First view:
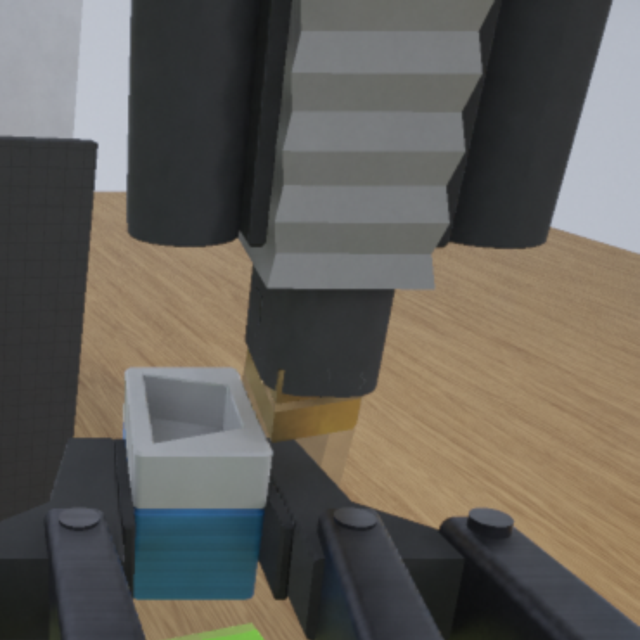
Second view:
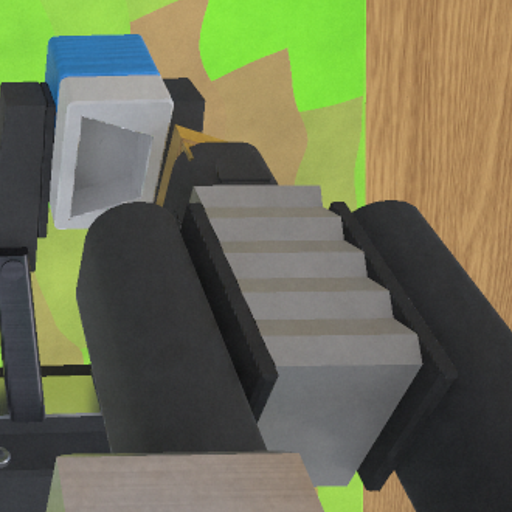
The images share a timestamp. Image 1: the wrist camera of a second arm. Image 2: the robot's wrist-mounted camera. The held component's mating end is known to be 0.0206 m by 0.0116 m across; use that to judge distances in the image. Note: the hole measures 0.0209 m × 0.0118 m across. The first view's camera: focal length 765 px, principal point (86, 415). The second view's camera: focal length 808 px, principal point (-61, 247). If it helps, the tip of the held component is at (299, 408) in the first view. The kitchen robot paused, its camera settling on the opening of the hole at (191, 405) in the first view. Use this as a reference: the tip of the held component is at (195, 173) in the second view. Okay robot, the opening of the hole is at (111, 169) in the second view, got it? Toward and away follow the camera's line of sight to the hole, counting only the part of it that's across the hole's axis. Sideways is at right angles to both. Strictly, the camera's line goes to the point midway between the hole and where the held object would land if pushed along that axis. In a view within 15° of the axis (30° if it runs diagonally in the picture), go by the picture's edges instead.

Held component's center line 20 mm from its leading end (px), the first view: (319, 263)
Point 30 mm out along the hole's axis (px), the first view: (207, 180)
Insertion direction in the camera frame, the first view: [0.00, 0.89, 0.46]
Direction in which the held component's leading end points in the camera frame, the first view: [0.00, 0.89, 0.46]
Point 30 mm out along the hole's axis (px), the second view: (152, 293)
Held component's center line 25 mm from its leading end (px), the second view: (241, 273)
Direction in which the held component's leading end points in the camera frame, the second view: [-0.03, -0.66, 0.75]
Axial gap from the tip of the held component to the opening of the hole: 0.2 mm
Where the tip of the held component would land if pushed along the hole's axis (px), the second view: (195, 173)
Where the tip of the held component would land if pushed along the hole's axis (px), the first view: (299, 409)
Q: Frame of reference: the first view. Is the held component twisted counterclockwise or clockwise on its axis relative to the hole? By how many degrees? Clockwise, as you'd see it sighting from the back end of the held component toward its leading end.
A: Clockwise, 1°
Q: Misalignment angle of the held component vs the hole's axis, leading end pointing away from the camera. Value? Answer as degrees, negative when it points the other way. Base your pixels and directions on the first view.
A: 0
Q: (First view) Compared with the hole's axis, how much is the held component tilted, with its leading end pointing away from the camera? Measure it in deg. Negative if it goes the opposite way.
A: 0
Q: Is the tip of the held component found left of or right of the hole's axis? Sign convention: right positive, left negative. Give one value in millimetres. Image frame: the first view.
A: 14.4
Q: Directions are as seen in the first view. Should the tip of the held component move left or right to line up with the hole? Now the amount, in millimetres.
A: Left, 14.4 mm
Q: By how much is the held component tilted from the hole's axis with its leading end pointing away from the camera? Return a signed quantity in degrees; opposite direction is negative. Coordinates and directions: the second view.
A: 0
